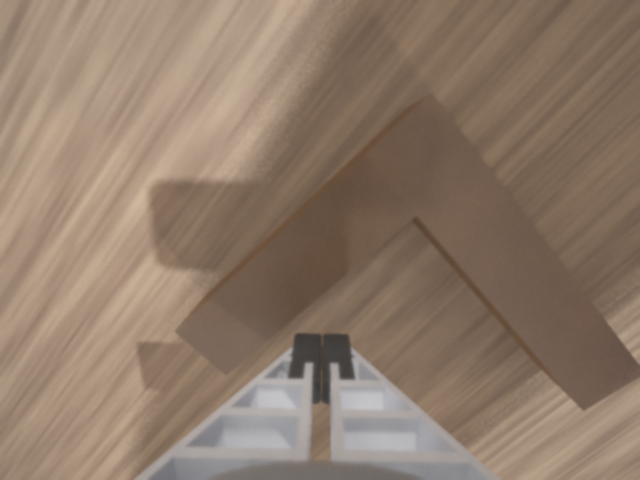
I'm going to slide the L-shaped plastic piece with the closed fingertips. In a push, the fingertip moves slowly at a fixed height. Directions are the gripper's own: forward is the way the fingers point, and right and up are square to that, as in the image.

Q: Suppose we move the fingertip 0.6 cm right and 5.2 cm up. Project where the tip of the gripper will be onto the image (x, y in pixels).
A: (346, 167)

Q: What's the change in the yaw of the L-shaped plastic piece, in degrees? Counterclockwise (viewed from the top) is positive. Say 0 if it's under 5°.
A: -34

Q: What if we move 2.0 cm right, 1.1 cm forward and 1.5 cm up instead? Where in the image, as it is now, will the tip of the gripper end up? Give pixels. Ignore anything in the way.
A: (384, 281)

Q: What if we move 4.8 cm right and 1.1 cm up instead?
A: (486, 313)
